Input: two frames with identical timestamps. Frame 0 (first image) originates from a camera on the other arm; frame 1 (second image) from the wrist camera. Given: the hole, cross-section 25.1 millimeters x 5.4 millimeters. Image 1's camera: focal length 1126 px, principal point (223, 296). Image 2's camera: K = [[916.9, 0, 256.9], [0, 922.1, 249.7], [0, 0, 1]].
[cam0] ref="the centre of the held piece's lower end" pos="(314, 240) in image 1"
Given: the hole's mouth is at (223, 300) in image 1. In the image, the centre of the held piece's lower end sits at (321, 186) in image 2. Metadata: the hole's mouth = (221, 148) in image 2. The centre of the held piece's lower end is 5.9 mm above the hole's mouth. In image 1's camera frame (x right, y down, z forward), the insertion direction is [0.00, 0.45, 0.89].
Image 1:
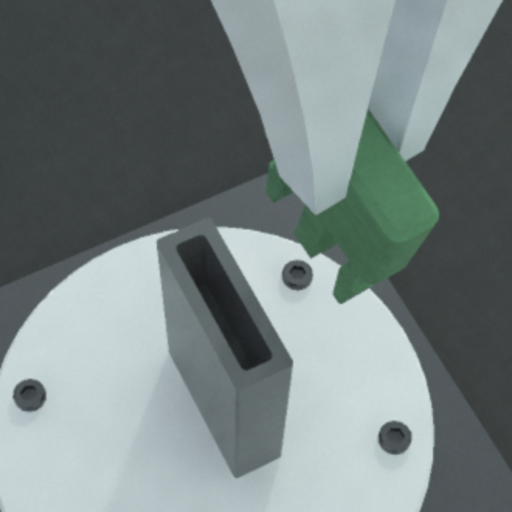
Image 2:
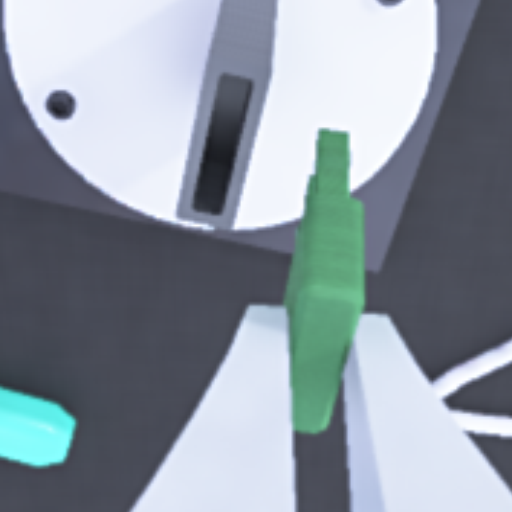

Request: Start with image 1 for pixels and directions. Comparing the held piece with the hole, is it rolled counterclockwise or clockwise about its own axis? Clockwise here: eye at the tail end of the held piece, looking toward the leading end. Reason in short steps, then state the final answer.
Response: Across its leading end, its midline runs from (277, 184) to (352, 298)
Matched to the hole, that would run from (282, 181) to (347, 300)
So it's rolled about 5° counterclockwise
=> Counterclockwise

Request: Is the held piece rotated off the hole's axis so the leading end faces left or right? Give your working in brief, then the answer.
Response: Leading end at (314, 240)
10 mm back along its center line: (325, 216)
If it were straight, that would be at (319, 207)
The difference has a component of 6.4 px right
At about 6.69 px/mm, that's 6.4 / 6.69 = 1.0 mm
Its tail end leans asin(1.0 / 10) = 6° that way, so its leading end points left
=> Left

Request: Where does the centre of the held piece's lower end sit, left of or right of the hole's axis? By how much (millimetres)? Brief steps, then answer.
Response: Leading end at (314, 240), hole at (223, 300)
Gap along the axis ≈ 5.9 mm
Pushed straight in, it lands at (312, 258)
Its miss has a component of 85.9 px right
Scale that way ≈ 6.21 px/mm
Offset = 85.9 / 6.21 = 13.8 mm
=> 13.8 mm right

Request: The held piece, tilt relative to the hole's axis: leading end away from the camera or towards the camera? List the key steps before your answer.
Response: Leading end at (314, 240)
10 mm back along its center line: (325, 216)
If it were straight, that would be at (319, 207)
The difference has a component of 8.3 px towards the camera
At about 5.72 px/mm, that's 8.3 / 5.72 = 1.5 mm
Its tail end leans asin(1.5 / 10) = 9° that way, so its leading end points away from the camera
=> Away

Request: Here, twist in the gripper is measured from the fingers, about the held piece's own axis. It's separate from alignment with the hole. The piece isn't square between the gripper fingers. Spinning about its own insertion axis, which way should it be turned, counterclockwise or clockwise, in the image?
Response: counterclockwise

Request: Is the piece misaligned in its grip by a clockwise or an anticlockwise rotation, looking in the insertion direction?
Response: Clockwise

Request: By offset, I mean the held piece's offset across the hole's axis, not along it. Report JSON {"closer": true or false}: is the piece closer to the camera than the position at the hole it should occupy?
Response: {"closer": false}

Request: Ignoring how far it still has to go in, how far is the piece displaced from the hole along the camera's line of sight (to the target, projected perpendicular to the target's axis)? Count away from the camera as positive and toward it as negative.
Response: +8.8 mm

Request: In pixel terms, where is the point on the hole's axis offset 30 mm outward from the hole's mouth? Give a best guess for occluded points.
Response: (222, 201)

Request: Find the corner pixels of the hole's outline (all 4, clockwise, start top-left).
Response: (173, 245), (203, 232), (274, 358), (243, 372)

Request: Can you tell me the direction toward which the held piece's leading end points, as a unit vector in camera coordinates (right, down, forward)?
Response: [-0.08, 0.31, 0.95]

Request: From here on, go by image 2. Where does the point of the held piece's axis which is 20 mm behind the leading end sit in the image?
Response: (317, 278)

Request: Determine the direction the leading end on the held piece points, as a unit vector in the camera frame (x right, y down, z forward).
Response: [0.08, -0.69, 0.72]

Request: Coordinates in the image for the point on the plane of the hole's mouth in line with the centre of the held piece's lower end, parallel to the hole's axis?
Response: (321, 168)
